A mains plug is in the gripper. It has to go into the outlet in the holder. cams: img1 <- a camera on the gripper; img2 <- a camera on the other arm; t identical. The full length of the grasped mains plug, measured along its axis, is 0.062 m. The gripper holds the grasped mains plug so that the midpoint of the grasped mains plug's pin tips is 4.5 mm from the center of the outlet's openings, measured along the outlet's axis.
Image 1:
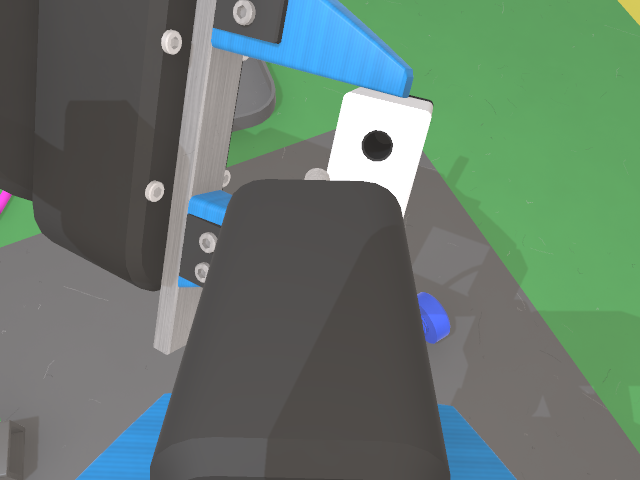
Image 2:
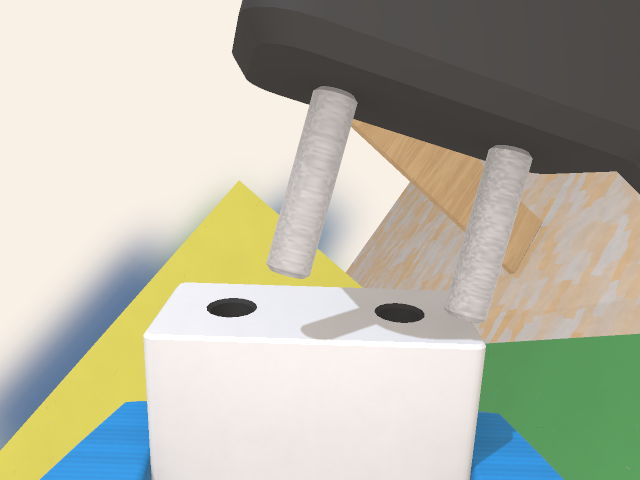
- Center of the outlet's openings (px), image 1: (364, 195)
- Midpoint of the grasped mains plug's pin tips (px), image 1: (316, 223)
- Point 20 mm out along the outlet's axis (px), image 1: (347, 227)
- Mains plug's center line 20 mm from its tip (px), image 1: (313, 294)
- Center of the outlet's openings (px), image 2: (315, 309)
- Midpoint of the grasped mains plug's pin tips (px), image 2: (378, 296)
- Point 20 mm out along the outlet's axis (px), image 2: (321, 131)
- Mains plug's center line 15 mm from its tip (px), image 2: (419, 150)
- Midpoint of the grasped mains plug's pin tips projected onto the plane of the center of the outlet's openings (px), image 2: (375, 338)
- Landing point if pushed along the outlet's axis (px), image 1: (321, 217)
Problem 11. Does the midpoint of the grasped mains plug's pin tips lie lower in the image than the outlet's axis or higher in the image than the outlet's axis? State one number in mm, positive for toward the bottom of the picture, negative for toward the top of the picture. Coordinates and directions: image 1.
4.5
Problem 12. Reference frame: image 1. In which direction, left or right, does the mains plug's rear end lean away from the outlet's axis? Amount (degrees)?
10 degrees right
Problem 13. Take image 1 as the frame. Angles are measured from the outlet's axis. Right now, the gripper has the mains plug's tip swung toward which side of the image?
Left
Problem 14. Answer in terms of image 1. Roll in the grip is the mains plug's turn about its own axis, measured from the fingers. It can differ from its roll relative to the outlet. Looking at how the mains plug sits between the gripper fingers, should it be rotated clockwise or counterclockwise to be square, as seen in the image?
Clockwise
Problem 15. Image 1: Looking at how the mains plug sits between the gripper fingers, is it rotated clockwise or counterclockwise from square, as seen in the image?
Counterclockwise
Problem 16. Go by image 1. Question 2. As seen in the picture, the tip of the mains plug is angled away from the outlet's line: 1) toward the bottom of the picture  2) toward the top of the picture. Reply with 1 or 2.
2
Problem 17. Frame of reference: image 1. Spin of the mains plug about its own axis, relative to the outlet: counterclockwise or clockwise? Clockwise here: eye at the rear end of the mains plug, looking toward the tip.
Counterclockwise
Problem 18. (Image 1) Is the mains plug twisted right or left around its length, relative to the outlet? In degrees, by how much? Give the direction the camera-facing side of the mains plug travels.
10 degrees left
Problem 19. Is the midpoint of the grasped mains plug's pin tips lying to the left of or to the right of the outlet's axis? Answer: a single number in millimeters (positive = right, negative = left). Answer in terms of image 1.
-8.1
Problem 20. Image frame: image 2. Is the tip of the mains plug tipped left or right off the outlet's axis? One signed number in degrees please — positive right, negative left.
-13
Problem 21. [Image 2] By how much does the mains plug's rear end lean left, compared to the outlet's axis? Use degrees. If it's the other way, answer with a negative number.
-13
